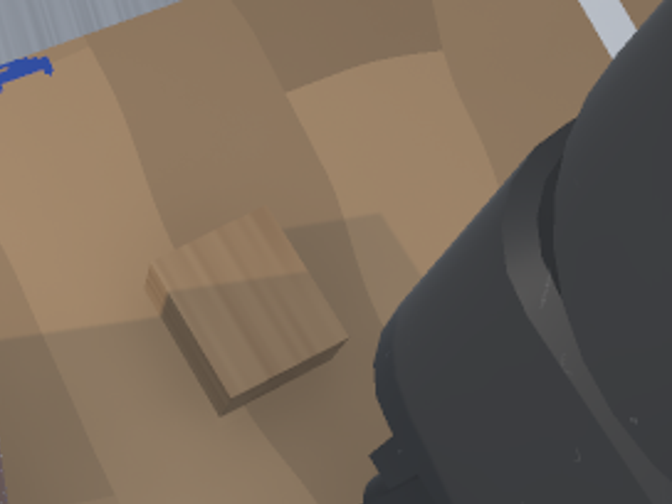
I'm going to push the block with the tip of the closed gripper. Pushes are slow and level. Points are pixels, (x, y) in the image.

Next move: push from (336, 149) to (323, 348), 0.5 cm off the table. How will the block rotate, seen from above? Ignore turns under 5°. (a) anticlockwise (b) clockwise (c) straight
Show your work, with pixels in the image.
In the image, it goes mostly down.
The center of mass is at (242, 312). Projected to the push's height, it's at (240, 316).
The push's line passes right of the center of mass.
Pushing down, right of the center of mass, turns it clockwise.
Answer: b
